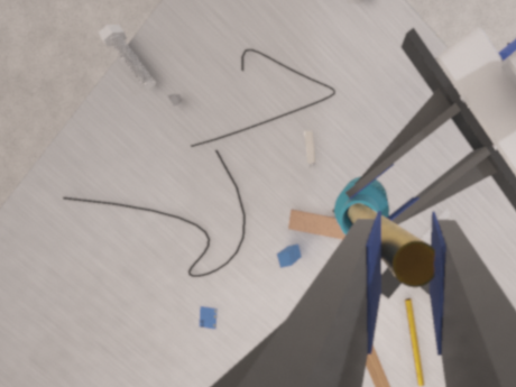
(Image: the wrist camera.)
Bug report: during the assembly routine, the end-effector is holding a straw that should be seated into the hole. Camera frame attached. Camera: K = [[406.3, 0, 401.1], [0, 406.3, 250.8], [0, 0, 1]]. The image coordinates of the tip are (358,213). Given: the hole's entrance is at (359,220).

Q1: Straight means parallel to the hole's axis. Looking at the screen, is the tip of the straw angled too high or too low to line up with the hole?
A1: Too low
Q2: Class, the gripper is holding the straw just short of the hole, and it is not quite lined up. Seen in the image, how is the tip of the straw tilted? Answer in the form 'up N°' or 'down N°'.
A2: down 4°
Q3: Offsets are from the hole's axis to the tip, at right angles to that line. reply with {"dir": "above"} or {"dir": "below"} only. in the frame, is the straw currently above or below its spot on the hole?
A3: {"dir": "above"}
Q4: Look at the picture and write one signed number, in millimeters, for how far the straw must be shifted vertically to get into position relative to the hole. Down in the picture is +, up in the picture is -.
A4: +7 mm
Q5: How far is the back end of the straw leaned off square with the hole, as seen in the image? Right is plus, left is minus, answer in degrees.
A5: 8°
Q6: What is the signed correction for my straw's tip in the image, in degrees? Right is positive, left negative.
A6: 8°
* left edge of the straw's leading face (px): (348,213)
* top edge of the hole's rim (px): (359,203)
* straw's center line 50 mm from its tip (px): (369,223)
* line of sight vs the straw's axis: 7°
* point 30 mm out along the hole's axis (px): (356,231)
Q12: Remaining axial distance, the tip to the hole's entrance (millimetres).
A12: Unclear from nearly end-on: probably 1 to 26 mm. A side view would settle it.
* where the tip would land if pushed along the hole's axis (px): (359,209)
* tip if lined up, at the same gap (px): (358,225)
